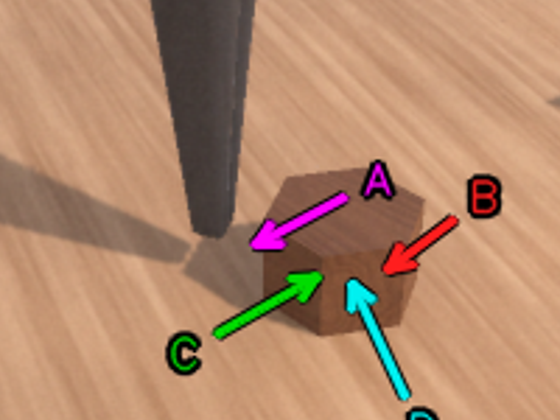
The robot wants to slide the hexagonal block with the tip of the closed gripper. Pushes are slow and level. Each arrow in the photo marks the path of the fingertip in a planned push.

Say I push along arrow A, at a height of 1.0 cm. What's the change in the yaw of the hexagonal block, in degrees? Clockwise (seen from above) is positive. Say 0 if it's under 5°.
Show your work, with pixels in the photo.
The push goes from (343, 197) to (256, 244).
In the photo, it goes mostly left.
The center of mass is at (342, 250). Projected to the push's height, it's at (342, 261).
The push's line passes above the center of mass.
Pushing left, above the center of mass, turns it counterclockwise.
Answer: -26
